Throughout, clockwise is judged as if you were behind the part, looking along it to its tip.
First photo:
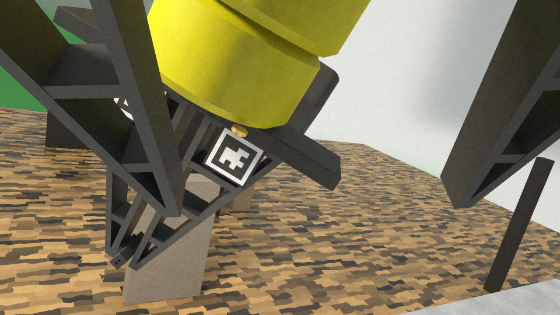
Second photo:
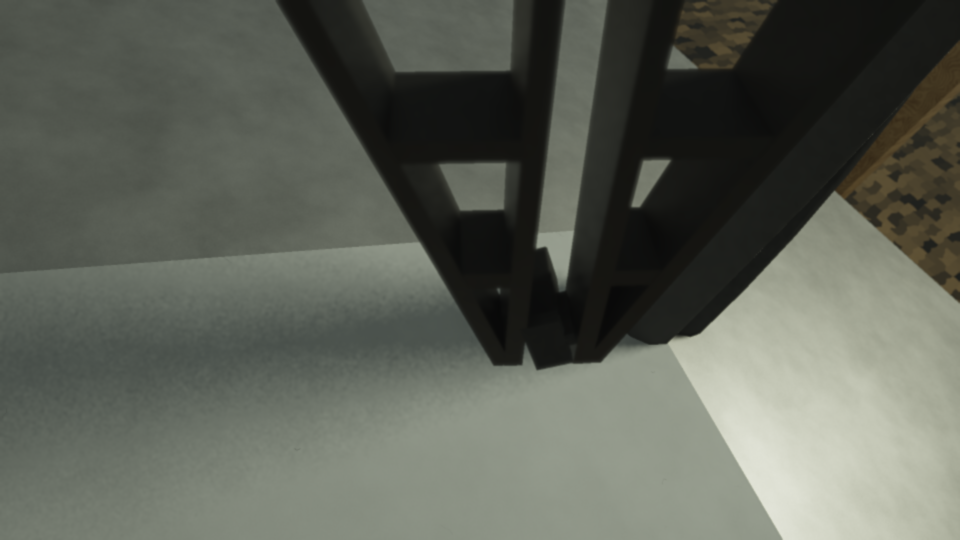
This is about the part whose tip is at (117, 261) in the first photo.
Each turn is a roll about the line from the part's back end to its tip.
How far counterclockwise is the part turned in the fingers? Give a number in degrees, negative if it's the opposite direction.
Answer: +18
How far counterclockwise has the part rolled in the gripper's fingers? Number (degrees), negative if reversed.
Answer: +18
